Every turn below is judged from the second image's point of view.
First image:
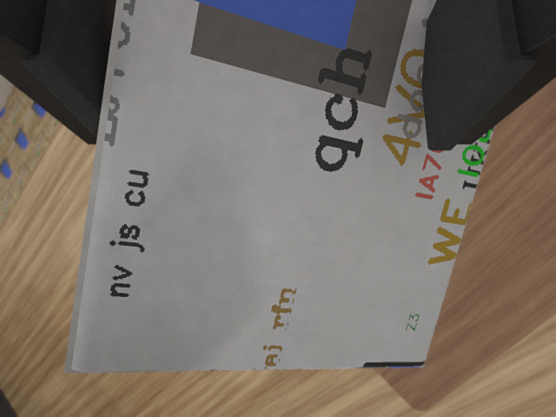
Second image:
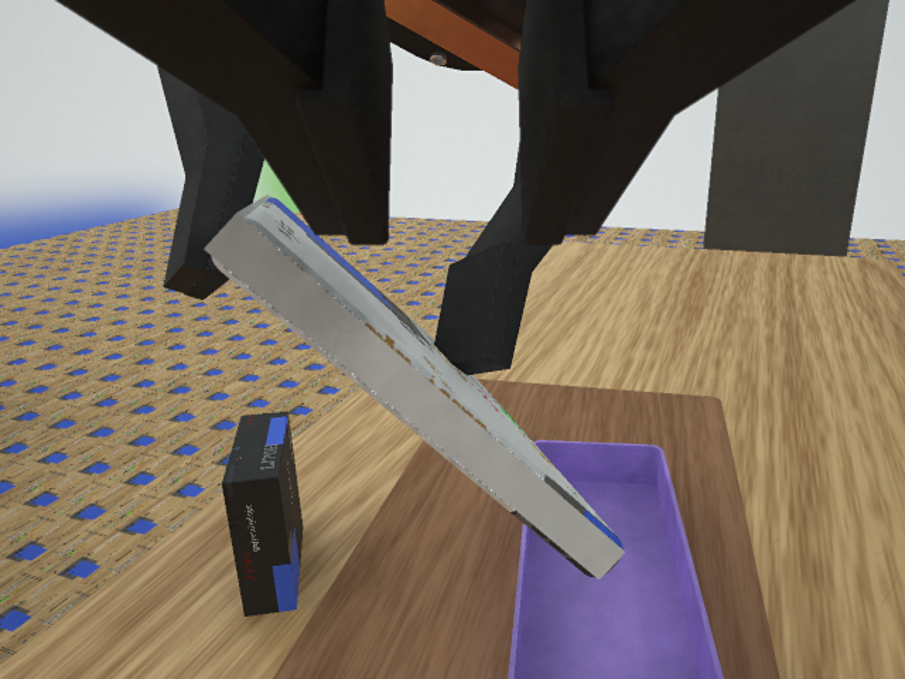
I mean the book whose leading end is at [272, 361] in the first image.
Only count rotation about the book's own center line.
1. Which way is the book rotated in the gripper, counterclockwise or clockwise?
clockwise
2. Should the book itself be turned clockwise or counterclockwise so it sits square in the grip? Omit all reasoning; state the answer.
counterclockwise
